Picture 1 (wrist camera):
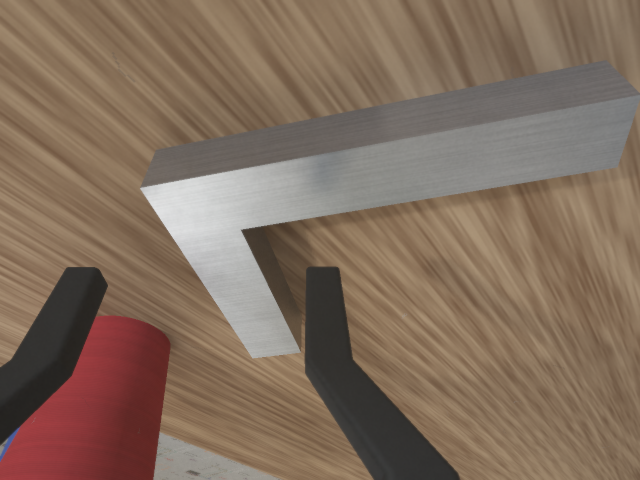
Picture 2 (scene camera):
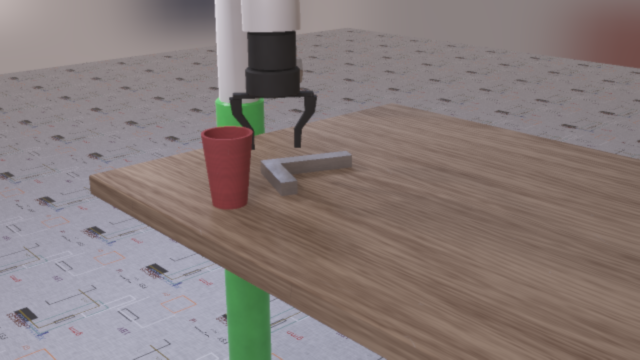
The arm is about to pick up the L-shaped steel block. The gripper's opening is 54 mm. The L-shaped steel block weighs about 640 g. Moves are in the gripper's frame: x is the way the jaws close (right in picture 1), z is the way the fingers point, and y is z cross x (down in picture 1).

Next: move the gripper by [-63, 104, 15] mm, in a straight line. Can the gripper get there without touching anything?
No.
